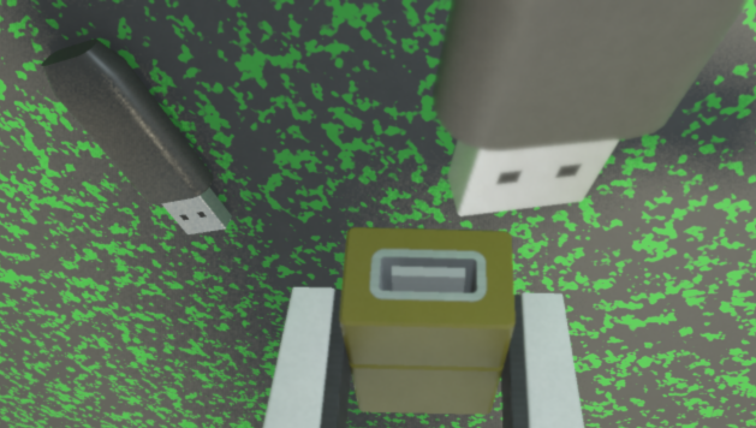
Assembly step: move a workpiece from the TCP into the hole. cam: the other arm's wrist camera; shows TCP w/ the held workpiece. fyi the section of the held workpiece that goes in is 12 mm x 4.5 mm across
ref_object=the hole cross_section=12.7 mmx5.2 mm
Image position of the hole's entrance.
(428, 274)

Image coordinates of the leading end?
(515, 188)

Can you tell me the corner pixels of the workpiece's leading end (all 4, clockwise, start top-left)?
(446, 174), (568, 161), (582, 202), (457, 217)

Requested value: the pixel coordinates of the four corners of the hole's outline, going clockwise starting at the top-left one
(380, 256), (477, 258), (477, 293), (378, 291)

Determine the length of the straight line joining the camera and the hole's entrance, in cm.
9.5 cm

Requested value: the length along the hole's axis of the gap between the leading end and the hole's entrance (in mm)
28.3 mm

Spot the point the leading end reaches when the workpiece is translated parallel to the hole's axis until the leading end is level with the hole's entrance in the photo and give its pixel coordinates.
(488, 322)

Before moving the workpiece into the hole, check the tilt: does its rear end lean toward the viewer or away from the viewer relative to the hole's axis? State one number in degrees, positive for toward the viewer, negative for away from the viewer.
2

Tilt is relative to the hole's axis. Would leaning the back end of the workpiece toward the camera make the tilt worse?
Yes

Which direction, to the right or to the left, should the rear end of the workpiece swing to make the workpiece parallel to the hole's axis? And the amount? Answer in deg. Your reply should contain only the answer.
left, 7°

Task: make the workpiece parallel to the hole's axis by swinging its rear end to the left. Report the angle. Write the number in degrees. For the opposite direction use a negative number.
7

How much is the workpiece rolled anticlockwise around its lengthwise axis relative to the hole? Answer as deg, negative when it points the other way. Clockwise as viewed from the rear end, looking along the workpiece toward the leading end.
14

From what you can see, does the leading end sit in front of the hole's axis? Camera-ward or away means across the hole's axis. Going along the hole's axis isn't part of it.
yes
